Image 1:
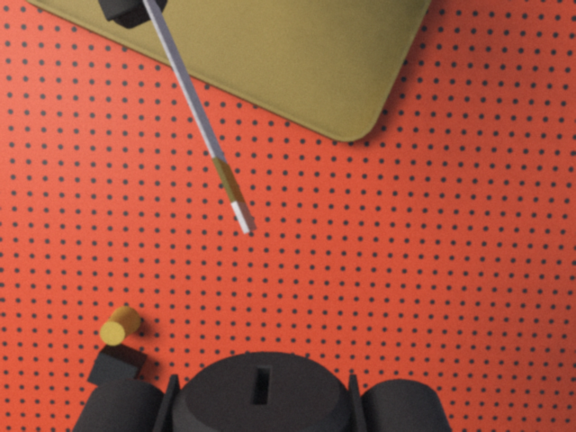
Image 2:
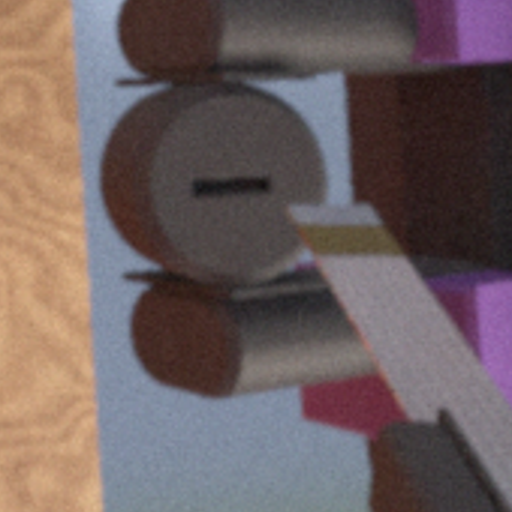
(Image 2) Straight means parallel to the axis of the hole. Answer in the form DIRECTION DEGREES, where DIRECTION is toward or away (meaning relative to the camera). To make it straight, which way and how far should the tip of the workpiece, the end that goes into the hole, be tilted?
toward 4
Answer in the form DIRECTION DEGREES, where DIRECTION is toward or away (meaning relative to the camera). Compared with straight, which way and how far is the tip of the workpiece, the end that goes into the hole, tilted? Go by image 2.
away 4
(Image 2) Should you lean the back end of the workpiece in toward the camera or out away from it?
away
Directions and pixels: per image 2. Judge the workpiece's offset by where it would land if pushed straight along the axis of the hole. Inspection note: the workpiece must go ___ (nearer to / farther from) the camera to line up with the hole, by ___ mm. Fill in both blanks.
Nearer to, 2 mm
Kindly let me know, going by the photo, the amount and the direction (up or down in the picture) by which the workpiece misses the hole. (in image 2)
Down, 1 mm
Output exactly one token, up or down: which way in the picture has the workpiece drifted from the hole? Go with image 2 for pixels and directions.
down
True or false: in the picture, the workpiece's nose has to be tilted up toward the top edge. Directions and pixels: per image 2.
False
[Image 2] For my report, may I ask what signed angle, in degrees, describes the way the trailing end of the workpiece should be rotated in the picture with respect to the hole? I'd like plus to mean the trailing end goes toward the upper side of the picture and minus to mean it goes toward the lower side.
+25°
